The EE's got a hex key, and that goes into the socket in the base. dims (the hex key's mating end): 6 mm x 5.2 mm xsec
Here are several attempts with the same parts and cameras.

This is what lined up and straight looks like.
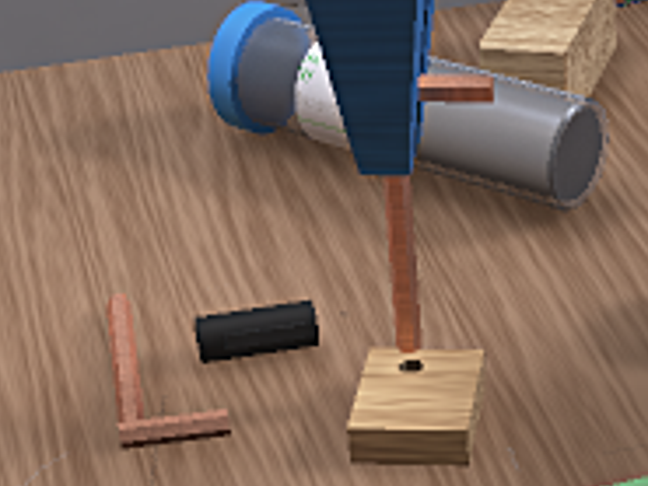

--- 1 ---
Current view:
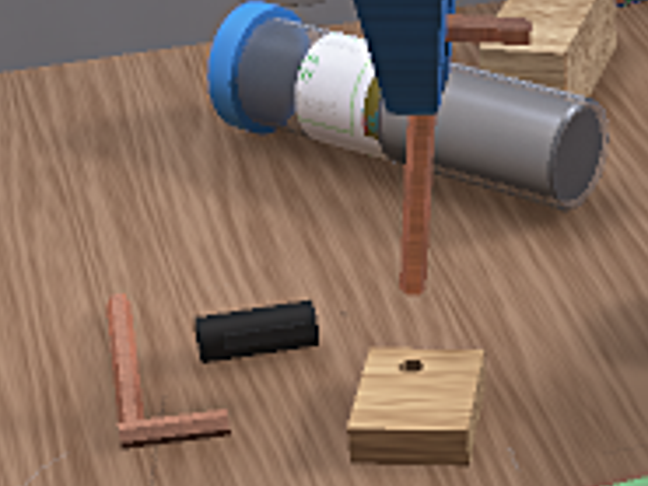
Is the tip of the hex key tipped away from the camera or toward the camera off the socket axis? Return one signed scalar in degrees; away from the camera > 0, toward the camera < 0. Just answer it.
1.3
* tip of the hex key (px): [412, 290]
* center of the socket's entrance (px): [411, 366]
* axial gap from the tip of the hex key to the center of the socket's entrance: 16.6 mm

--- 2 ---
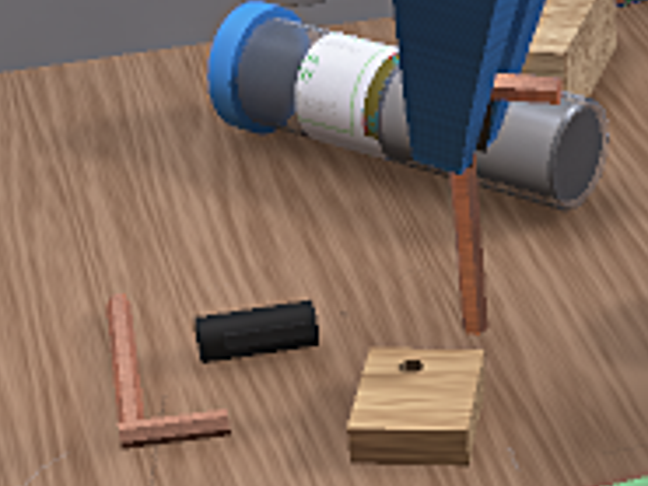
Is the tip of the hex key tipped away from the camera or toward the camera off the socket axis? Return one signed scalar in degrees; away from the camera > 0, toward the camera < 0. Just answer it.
7.2
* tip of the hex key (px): [475, 328]
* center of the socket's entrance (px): [411, 366]
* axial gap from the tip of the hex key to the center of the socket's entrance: 10.2 mm

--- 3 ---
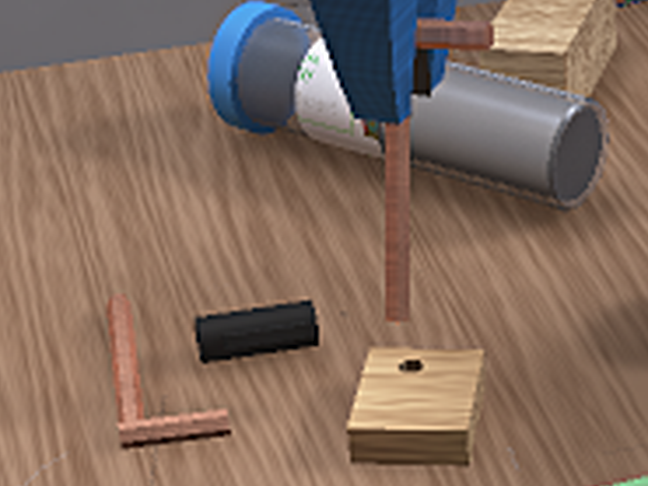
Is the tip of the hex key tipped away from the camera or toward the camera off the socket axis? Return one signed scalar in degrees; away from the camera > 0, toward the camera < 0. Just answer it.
-19.8
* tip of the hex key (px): [397, 320]
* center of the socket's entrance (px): [411, 366]
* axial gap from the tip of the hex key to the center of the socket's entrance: 11.9 mm

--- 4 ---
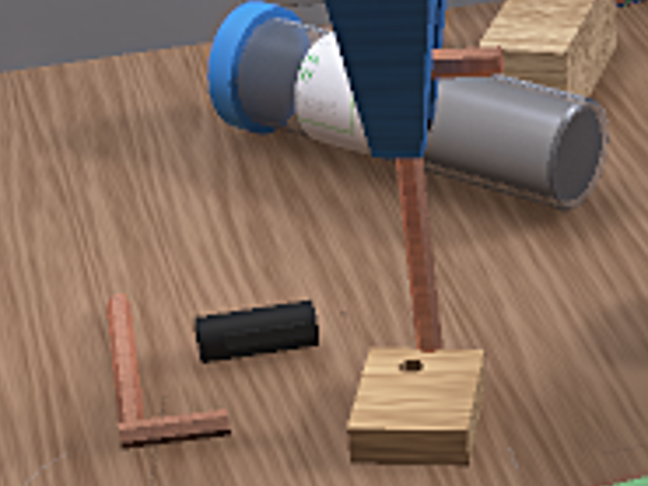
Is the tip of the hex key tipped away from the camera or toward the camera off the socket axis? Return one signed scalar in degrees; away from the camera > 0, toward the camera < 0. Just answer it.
-10.2
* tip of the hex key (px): [430, 349]
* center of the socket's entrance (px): [411, 366]
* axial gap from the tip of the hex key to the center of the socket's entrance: 10.8 mm

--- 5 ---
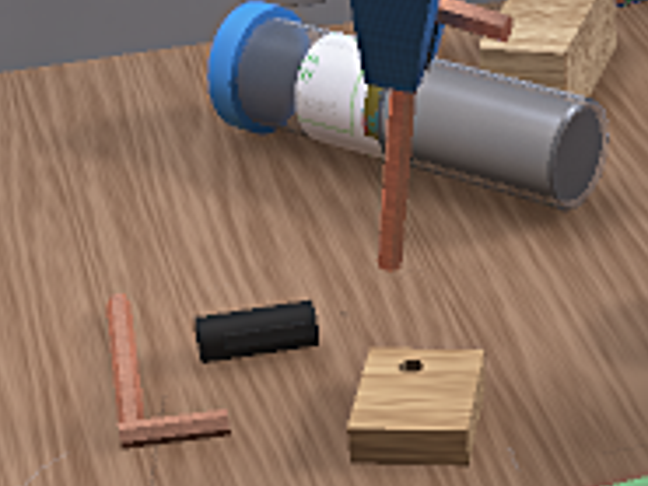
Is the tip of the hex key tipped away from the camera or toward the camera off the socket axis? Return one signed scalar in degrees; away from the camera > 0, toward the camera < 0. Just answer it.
3.6
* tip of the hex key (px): [389, 265]
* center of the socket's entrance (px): [411, 366]
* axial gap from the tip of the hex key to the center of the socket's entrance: 25.8 mm

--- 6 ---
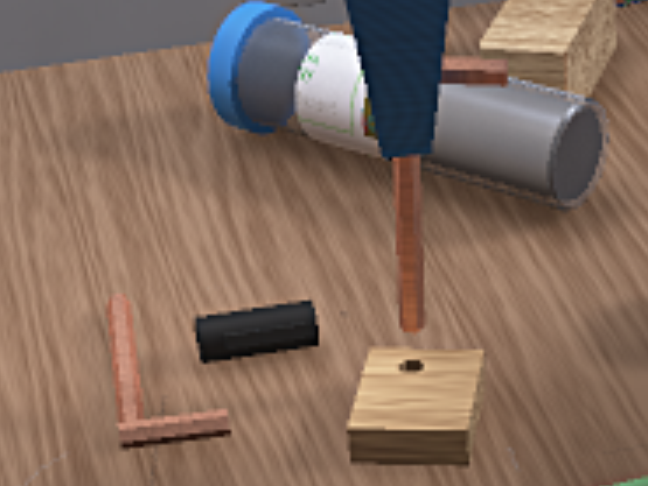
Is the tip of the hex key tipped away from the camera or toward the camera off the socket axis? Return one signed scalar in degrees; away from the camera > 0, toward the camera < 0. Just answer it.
0.7
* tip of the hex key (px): [412, 328]
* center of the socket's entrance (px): [411, 366]
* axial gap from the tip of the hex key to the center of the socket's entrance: 7.5 mm

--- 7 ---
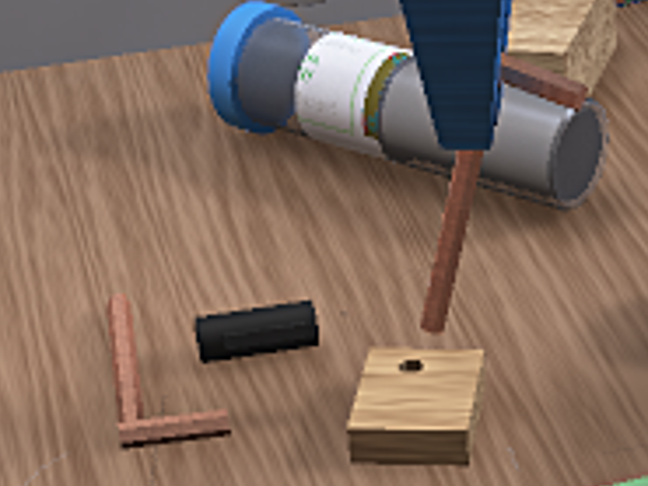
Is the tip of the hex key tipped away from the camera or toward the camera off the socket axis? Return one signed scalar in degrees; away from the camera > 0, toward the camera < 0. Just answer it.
-3.9
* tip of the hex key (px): [431, 329]
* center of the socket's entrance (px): [411, 366]
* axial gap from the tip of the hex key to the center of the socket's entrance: 10.5 mm
